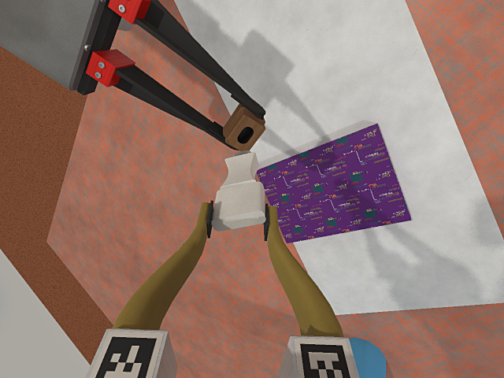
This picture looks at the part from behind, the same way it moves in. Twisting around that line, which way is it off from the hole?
Clockwise.
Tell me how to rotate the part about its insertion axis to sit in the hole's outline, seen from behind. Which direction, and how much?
Counterclockwise, 40 degrees
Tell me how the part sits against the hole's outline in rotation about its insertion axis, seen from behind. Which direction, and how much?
Clockwise, 40 degrees
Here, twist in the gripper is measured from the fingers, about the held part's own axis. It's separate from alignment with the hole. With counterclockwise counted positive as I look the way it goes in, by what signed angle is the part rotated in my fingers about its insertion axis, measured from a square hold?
19°
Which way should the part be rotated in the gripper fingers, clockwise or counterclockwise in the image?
Clockwise
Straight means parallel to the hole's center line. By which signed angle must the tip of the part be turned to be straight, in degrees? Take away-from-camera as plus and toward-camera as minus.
-2°
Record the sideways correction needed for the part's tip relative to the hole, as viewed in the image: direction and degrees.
Left, 6°
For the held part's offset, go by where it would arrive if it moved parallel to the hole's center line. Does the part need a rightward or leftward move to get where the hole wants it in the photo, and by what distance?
Rightward, 4.5 mm
